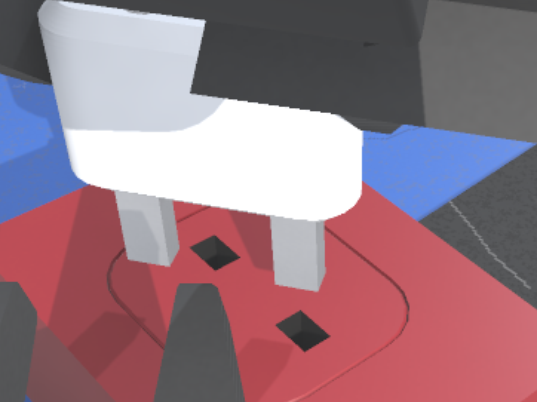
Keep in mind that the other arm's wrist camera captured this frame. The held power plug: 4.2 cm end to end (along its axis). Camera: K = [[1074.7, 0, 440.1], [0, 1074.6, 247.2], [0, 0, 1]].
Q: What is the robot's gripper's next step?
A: Turn the held power plug 36° clockwise, as seen from its top. Shift the held power plug 4.1 mm to the right and 1.2 mm away from the viewer. Then slide it straight in.
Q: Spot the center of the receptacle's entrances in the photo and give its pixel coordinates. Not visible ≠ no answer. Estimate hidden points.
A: [257, 290]
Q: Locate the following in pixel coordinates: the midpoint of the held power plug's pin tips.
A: [226, 268]
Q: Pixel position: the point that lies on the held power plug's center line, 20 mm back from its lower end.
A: [214, 158]
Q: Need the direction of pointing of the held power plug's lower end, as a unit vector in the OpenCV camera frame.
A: [-0.05, 0.74, 0.67]
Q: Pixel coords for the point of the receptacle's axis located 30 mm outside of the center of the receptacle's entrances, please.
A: [243, 126]
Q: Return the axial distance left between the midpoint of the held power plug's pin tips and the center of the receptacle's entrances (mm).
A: 6.0
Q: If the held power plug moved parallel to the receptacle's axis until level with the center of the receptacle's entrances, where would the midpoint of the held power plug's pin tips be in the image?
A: [230, 298]
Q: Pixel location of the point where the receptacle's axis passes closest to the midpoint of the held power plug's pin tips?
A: [254, 260]
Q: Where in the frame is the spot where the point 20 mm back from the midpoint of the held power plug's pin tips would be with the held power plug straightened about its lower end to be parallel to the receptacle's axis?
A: [215, 158]
